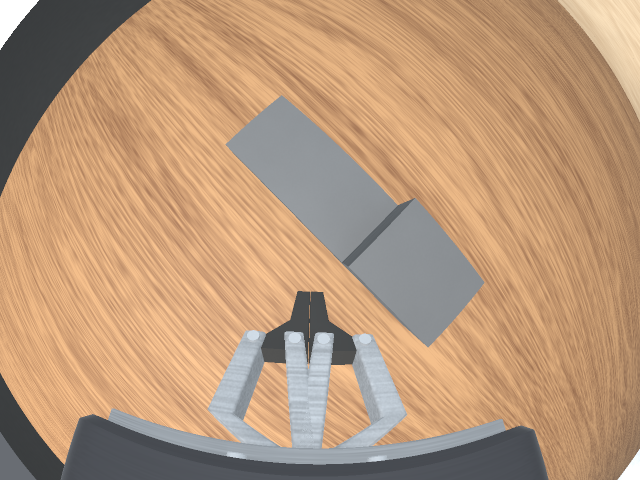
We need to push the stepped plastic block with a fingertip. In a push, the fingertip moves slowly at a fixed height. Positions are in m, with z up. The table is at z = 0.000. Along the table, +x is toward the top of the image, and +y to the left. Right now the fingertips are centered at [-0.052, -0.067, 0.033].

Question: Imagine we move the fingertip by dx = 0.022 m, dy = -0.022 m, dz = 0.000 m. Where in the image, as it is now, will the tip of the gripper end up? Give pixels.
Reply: [360, 250]

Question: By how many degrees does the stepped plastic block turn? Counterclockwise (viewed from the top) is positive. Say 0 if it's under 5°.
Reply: 0
